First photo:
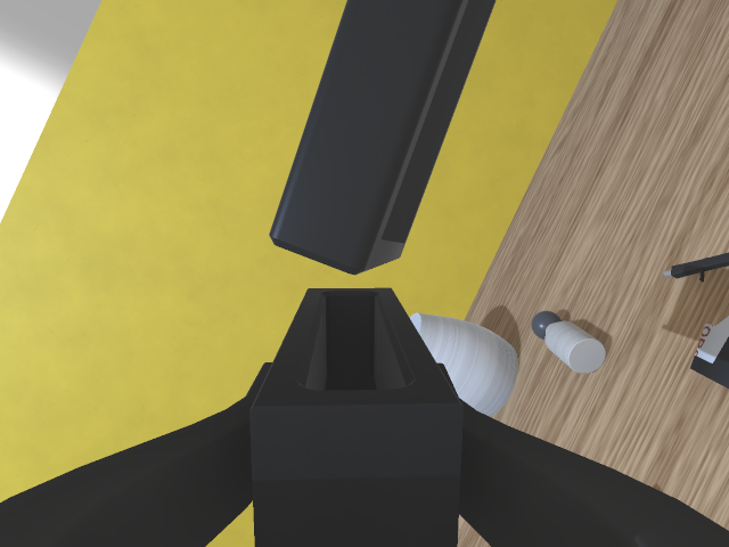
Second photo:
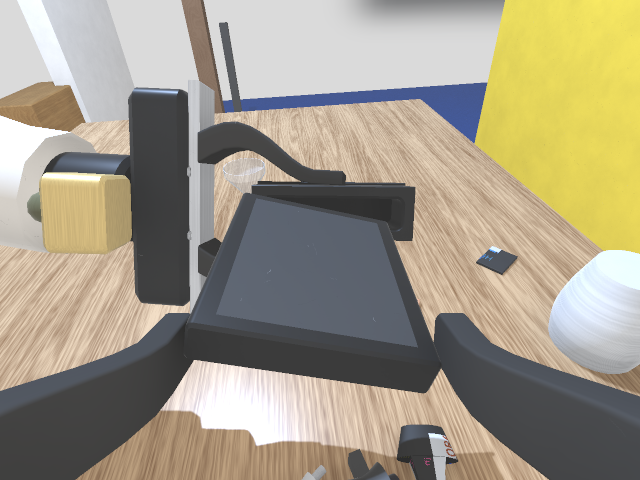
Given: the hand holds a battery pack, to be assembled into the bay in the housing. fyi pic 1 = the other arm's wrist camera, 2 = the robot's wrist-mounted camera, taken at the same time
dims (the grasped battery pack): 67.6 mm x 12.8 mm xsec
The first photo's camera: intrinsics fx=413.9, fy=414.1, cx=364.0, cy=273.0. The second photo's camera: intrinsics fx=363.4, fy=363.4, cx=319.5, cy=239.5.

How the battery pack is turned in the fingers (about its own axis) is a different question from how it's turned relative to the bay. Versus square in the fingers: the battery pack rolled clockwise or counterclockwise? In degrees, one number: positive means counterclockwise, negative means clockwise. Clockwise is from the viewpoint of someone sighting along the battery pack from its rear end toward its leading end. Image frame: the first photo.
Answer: -13
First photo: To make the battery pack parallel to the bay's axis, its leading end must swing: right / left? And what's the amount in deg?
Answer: right, 20 degrees
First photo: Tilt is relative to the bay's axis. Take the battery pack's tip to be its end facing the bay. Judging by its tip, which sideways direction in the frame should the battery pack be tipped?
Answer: Right
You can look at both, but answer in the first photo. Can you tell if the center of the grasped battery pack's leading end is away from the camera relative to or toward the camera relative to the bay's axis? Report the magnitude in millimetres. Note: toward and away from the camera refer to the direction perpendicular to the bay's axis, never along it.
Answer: toward, 9.2 mm
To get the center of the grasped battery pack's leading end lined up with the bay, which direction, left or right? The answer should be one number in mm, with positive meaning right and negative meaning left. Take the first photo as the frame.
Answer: -1.2
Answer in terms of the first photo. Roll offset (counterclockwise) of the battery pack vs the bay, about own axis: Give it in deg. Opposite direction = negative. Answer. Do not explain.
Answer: -12
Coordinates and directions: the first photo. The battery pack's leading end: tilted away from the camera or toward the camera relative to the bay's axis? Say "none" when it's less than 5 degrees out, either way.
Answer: none
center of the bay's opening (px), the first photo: [352, 321]
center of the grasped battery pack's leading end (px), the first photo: [357, 254]
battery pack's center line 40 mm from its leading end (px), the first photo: [429, 55]
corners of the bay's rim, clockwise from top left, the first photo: [325, 291], [374, 291], [409, 385], [303, 386]
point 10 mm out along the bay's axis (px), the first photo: [352, 277]
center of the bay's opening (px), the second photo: [333, 213]
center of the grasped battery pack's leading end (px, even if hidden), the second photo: [314, 218]
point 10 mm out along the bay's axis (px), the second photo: [334, 215]
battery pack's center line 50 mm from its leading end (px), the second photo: [314, 283]
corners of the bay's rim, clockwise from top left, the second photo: [263, 197], [402, 199], [401, 229], [264, 227]
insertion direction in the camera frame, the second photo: [-0.01, -0.17, 0.98]
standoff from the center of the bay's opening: 16.2 mm
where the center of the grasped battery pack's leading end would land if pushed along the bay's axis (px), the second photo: [314, 215]
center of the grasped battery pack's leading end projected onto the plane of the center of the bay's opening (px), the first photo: [357, 333]
